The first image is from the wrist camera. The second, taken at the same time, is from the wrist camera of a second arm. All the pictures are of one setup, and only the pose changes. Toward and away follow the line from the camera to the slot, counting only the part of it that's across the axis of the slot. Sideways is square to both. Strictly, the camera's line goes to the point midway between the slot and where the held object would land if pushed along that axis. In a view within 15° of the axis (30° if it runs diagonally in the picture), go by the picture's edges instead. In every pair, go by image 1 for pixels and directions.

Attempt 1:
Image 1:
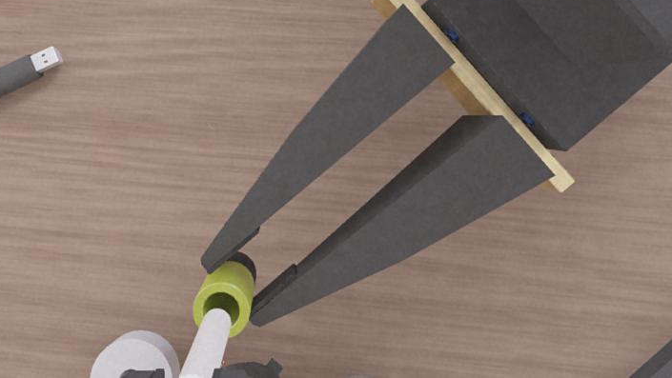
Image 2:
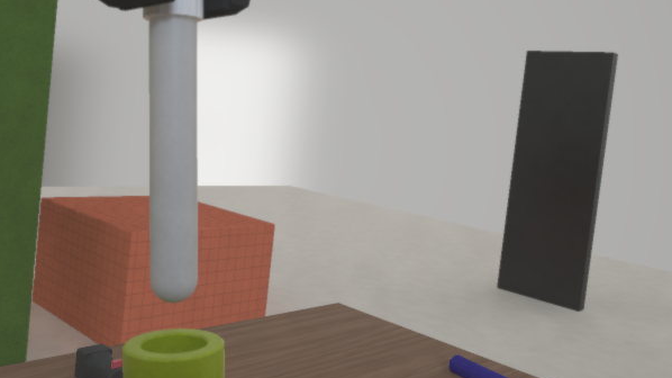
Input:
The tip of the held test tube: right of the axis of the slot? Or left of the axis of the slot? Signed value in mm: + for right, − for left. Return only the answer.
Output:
0
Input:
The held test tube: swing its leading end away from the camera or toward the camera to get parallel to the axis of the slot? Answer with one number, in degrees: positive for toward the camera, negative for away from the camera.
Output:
0
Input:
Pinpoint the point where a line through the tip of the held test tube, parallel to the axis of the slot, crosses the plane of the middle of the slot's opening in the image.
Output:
[221, 311]

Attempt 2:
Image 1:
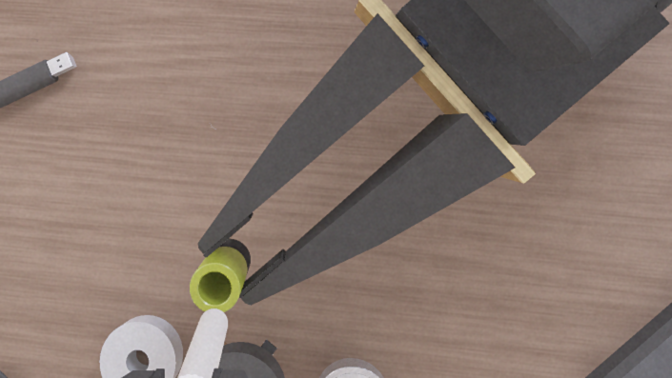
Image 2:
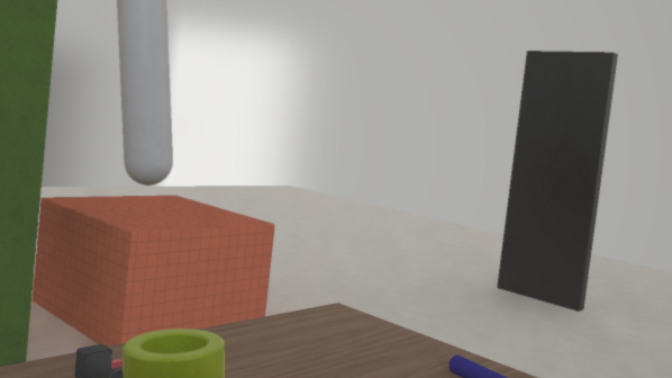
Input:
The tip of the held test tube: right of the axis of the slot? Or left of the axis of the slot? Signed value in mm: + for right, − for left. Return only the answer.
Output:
+4
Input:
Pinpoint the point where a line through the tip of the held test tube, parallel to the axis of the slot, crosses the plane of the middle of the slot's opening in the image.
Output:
[226, 292]

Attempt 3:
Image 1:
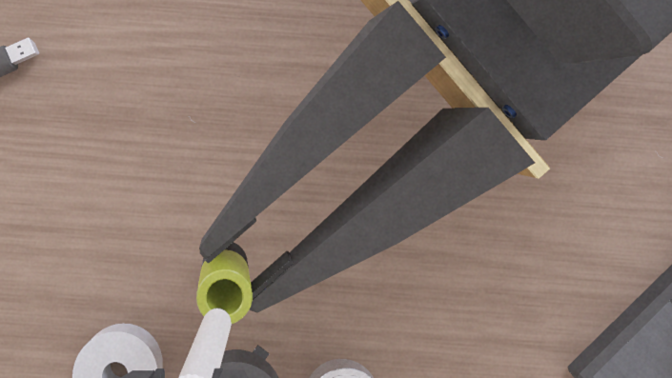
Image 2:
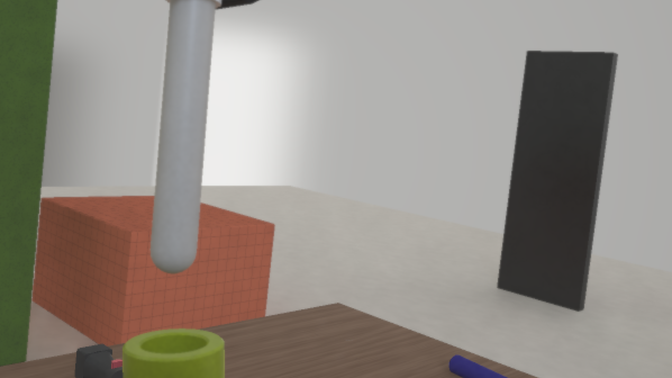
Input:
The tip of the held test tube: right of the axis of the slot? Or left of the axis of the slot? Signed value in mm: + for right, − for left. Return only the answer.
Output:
-2
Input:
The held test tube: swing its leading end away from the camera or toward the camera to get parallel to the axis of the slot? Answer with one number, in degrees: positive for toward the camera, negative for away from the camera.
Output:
0
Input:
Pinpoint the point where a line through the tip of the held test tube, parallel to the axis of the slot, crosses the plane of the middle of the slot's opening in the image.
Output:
[218, 306]
